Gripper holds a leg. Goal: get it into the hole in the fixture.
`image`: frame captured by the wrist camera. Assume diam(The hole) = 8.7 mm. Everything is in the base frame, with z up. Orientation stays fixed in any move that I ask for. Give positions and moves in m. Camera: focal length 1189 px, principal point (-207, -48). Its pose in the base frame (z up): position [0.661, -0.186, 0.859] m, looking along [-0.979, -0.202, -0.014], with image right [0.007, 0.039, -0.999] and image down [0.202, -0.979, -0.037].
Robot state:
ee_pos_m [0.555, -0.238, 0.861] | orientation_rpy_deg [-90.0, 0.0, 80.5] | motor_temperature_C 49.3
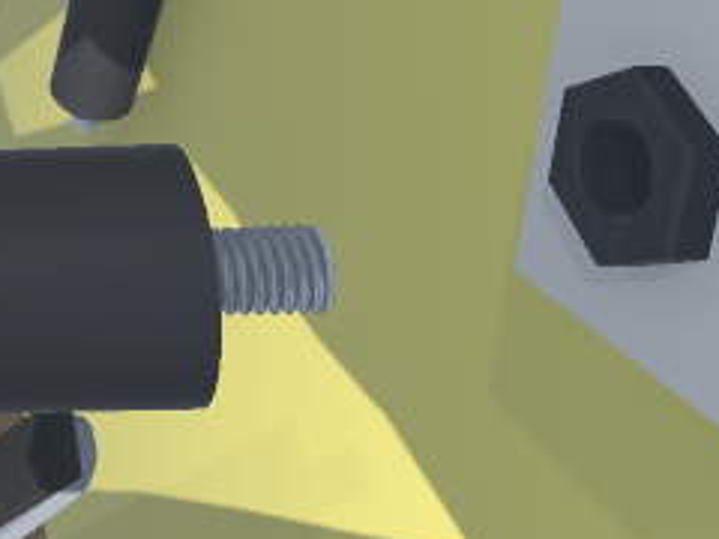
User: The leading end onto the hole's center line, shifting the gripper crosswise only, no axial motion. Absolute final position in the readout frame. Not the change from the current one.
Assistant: [0.560, -0.226, 0.861]
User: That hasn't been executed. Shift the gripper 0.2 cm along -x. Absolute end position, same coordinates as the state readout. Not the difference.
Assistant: [0.553, -0.238, 0.861]
